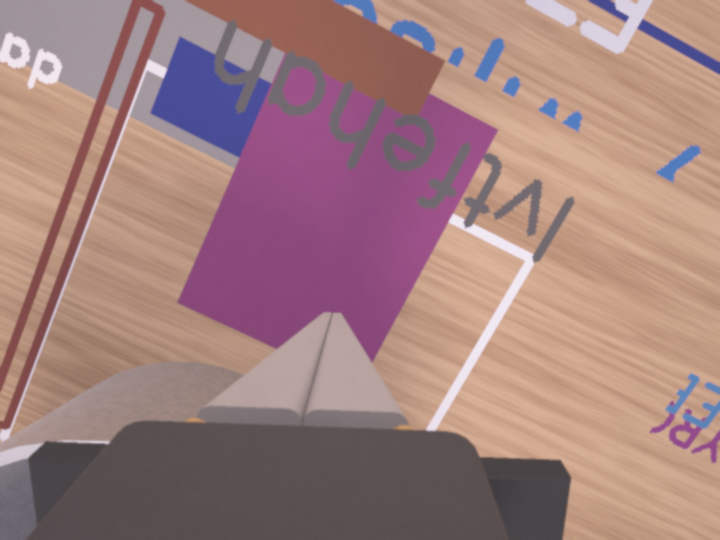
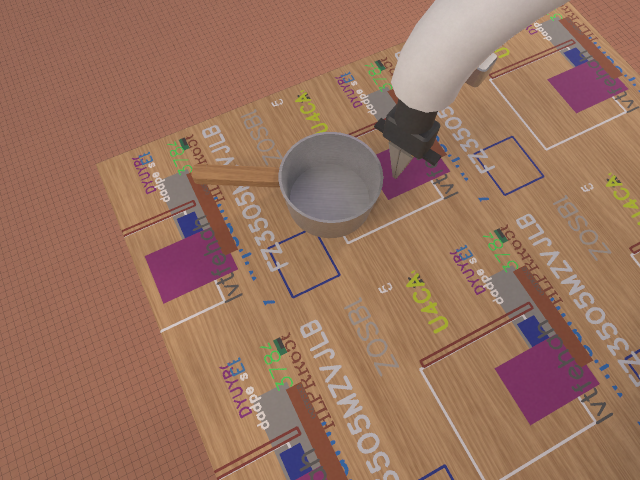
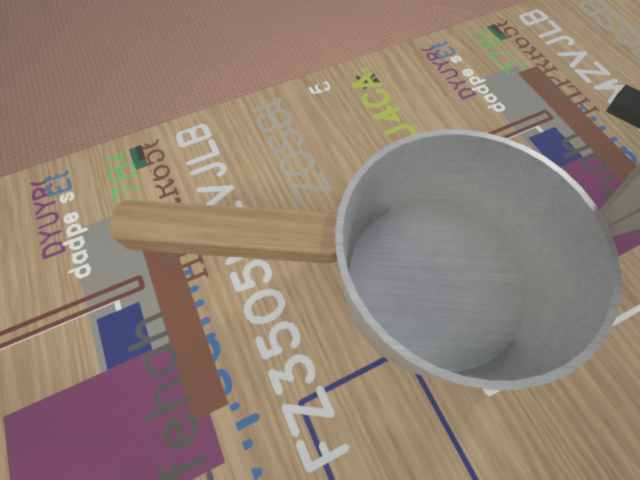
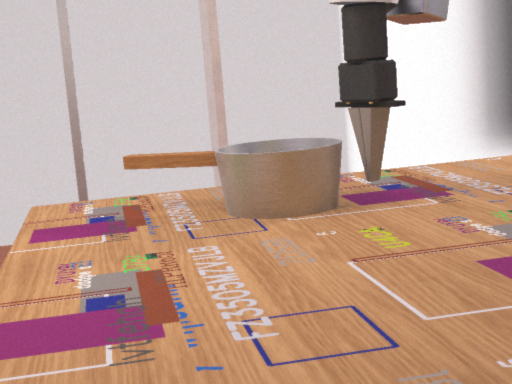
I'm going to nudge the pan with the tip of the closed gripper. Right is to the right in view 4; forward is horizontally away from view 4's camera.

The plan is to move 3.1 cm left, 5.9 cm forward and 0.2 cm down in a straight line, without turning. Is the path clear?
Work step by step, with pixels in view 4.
Path of the gripper's tip: (373, 180) to (338, 177)
Height above the table: 2.1 cm to 1.8 cm
Nothing is in the way.
Answer: Yes.
